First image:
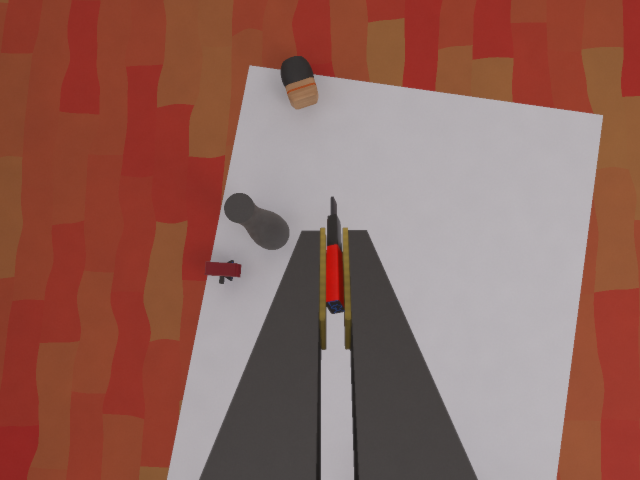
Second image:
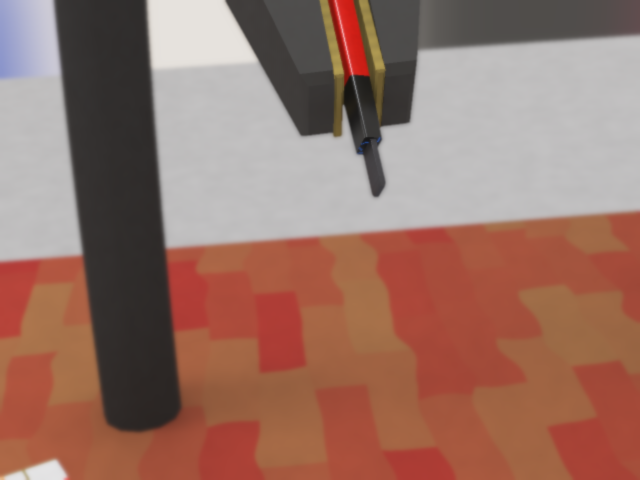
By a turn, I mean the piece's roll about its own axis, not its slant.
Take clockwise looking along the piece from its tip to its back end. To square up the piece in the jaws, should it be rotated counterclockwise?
yes

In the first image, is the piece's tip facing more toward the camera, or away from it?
away
